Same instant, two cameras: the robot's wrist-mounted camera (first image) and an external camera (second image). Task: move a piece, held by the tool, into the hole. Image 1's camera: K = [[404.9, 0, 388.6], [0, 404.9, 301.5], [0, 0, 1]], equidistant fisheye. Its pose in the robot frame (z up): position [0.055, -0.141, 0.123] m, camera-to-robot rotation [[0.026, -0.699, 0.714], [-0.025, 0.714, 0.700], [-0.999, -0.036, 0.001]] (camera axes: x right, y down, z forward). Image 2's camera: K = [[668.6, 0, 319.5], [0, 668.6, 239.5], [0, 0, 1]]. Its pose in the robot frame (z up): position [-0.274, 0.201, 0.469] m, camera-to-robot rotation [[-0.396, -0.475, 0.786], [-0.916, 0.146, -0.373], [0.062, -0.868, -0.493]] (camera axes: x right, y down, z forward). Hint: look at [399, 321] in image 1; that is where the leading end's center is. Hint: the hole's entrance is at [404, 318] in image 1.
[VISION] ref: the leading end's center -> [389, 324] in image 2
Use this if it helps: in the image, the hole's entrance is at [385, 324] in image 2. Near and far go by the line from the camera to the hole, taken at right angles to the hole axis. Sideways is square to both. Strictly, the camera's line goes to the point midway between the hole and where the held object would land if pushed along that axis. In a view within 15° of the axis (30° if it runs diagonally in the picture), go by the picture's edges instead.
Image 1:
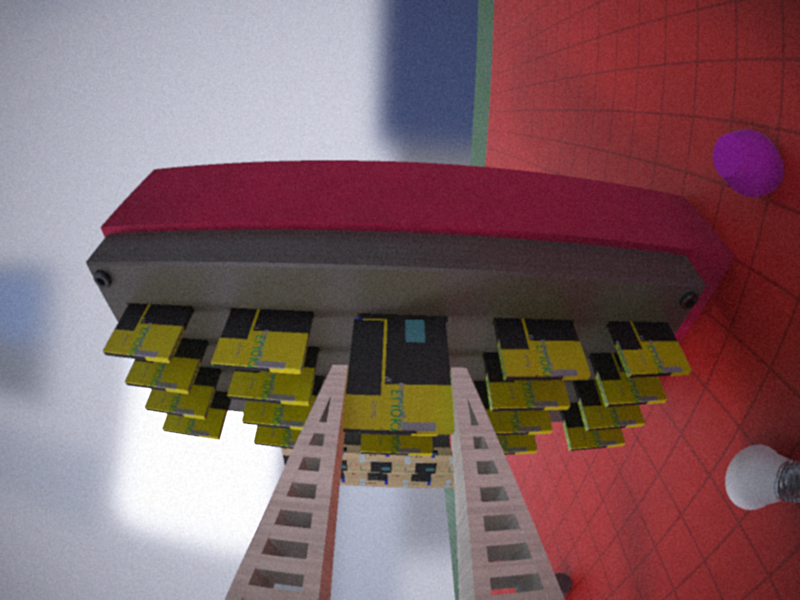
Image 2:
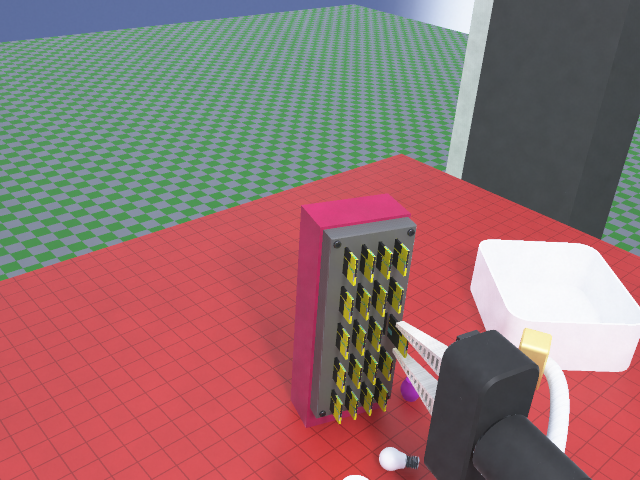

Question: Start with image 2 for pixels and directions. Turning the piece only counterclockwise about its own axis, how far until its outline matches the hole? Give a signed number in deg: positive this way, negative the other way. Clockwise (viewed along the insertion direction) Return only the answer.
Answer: -1
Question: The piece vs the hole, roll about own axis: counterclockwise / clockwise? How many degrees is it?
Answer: 1 degree counterclockwise
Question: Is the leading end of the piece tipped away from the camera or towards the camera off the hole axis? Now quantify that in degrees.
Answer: 0 degrees
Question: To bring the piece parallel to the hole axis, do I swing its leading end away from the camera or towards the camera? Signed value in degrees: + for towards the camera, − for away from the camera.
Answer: 0
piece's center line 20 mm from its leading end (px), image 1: [399, 385]
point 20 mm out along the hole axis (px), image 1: [404, 379]
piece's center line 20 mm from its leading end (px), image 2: [400, 338]
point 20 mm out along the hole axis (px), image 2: [396, 337]
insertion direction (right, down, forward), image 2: [-0.40, -0.47, 0.79]
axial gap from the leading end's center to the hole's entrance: 0.32 cm
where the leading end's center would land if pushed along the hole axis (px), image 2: [387, 322]
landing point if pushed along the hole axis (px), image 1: [400, 313]
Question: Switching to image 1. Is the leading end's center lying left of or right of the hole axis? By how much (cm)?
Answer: 0.11 cm left
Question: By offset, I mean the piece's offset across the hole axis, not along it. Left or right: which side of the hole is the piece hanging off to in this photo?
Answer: left
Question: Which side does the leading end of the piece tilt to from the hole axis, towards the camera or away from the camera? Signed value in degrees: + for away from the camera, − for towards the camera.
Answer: -1
